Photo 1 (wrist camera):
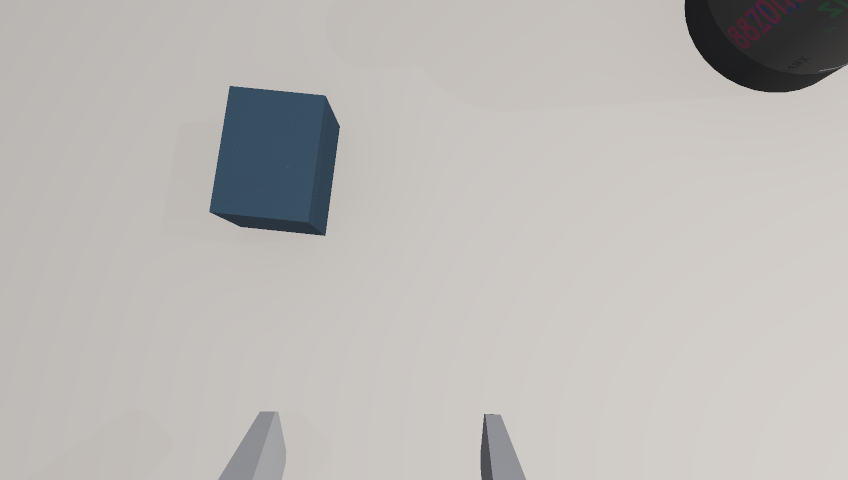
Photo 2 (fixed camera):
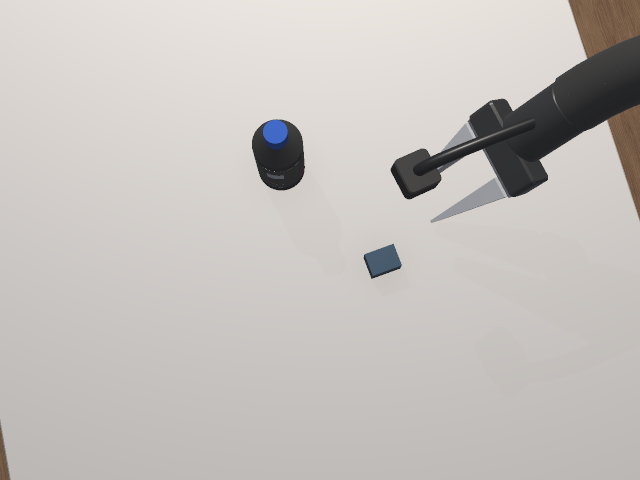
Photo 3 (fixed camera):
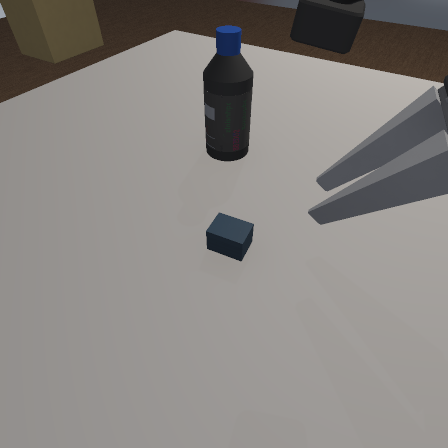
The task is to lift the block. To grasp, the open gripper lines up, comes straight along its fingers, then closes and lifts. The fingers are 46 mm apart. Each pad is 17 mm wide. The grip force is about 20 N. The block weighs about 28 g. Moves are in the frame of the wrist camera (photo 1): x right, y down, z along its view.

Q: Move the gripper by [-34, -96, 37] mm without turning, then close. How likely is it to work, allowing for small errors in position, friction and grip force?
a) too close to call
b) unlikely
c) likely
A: a
